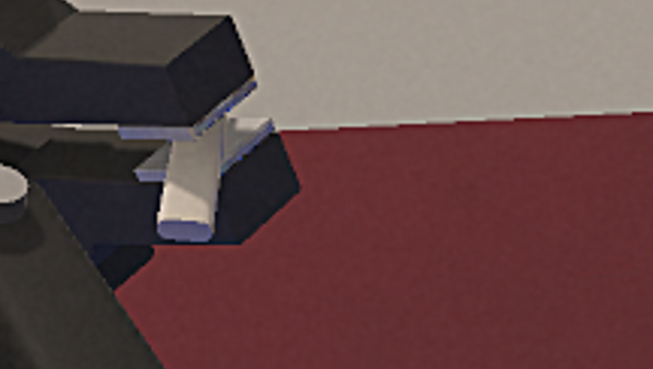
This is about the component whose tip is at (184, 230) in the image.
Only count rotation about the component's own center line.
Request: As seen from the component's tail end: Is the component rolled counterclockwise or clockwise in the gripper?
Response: counterclockwise
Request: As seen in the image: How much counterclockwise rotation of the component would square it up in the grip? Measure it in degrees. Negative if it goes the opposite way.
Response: 22
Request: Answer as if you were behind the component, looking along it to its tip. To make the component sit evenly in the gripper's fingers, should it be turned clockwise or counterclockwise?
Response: clockwise
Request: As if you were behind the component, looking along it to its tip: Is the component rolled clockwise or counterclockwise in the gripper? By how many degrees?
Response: counterclockwise, 22°
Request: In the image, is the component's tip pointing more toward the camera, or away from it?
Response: toward
